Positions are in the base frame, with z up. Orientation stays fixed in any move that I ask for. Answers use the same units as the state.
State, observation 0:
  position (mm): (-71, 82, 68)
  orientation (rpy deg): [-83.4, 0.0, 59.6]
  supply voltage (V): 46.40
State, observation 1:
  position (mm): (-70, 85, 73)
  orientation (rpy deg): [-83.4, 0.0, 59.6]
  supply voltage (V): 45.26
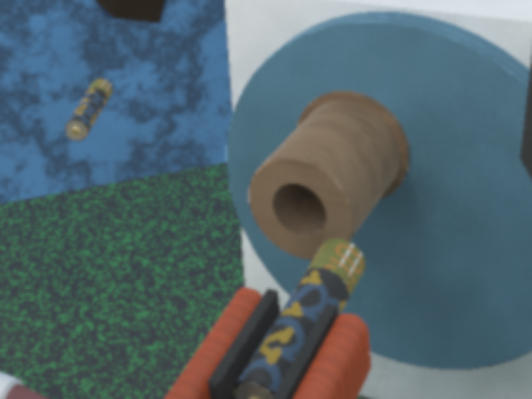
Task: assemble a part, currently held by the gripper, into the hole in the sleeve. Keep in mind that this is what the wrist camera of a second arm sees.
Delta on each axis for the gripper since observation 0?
(1, 3, 5)
